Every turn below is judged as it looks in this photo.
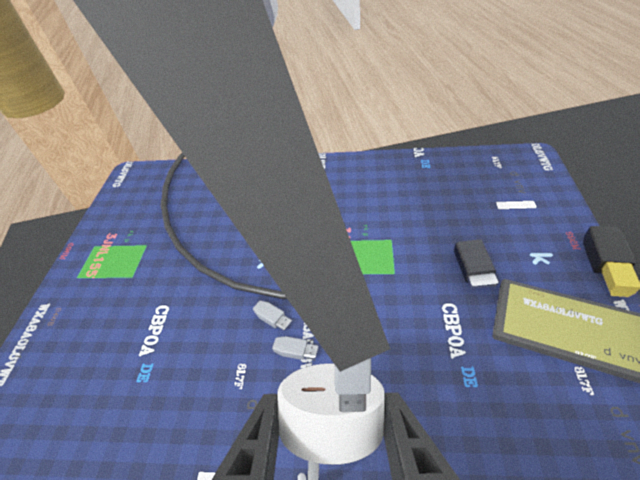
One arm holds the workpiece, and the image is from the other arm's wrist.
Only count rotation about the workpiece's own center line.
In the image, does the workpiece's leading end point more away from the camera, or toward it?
away
